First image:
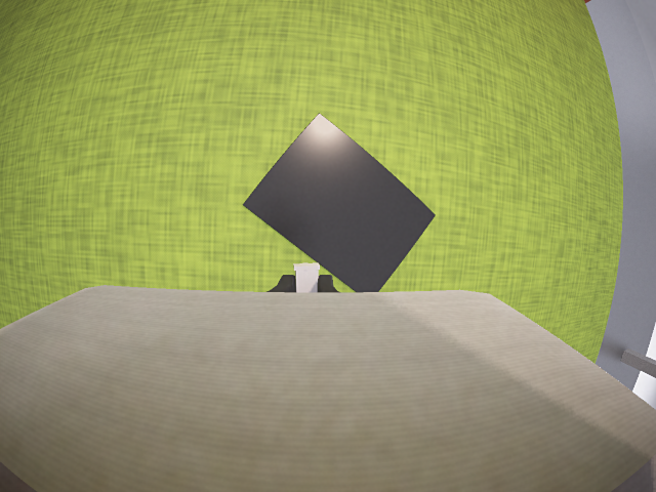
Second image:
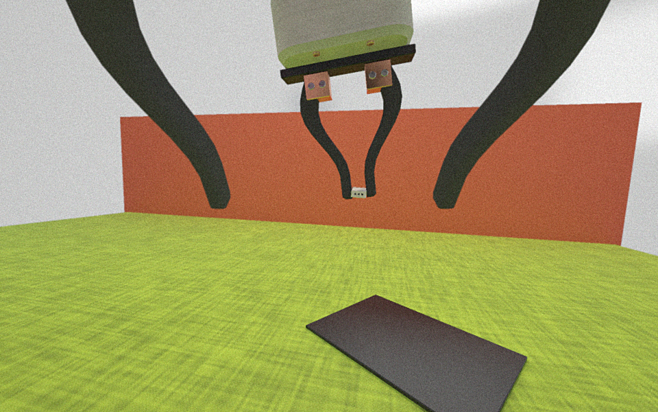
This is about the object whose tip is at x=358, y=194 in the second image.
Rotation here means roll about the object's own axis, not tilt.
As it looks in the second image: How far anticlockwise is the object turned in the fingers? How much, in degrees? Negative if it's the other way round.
-11
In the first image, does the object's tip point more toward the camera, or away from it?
away
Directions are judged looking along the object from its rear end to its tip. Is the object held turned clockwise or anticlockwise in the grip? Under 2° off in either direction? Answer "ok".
anticlockwise
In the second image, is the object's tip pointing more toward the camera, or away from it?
toward
